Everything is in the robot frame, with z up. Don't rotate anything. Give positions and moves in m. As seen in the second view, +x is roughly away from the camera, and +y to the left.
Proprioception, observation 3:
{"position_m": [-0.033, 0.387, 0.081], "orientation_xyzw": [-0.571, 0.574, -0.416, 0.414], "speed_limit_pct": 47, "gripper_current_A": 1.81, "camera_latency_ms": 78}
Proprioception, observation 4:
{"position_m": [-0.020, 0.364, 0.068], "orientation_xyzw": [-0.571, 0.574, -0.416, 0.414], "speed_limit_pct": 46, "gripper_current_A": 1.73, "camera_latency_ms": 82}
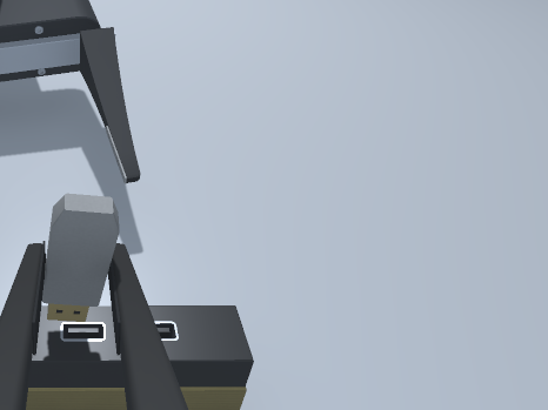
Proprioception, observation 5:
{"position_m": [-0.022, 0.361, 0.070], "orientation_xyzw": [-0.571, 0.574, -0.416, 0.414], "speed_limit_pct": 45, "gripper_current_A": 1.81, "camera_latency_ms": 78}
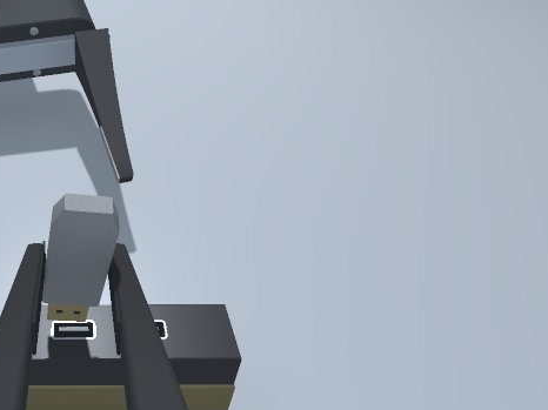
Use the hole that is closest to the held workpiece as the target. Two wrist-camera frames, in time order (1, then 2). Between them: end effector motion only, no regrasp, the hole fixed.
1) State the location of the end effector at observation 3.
[-0.033, 0.387, 0.081]

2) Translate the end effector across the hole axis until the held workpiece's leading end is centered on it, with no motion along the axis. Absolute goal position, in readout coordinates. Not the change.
[-0.023, 0.359, 0.070]

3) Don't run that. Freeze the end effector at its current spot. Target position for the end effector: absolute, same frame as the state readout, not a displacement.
[-0.022, 0.361, 0.070]
